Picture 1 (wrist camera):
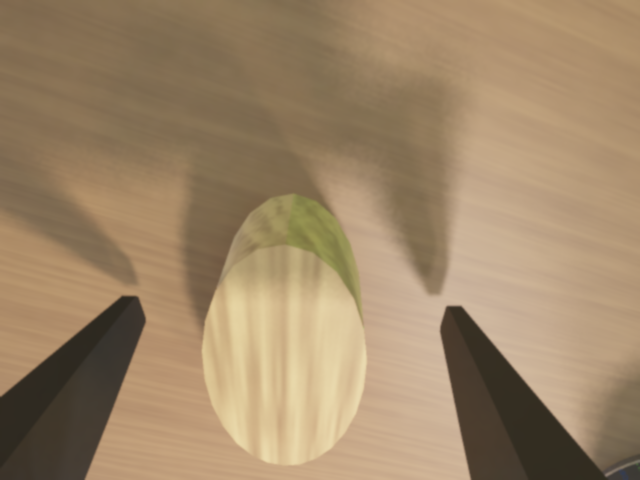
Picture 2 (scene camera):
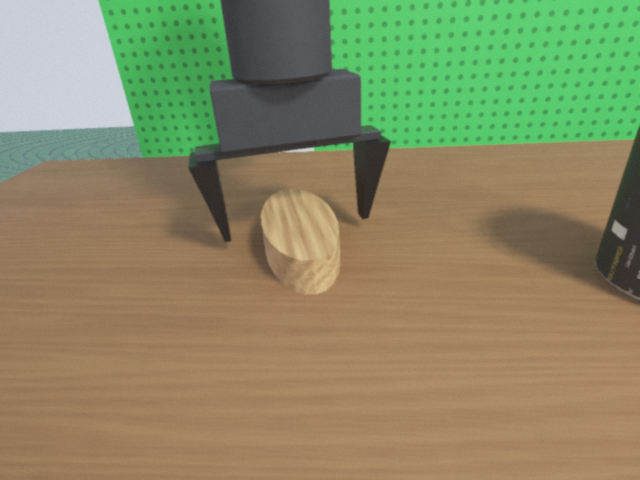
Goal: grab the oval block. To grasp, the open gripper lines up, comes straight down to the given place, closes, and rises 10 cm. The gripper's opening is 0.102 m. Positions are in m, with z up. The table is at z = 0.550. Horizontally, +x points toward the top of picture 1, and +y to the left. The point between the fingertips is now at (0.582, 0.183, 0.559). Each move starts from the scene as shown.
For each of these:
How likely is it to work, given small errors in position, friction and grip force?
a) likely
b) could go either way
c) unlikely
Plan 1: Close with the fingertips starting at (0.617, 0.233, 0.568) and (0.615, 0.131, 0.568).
b
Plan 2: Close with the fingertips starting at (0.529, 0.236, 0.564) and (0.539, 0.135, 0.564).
a
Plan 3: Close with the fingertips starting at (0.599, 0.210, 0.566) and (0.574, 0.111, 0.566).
a
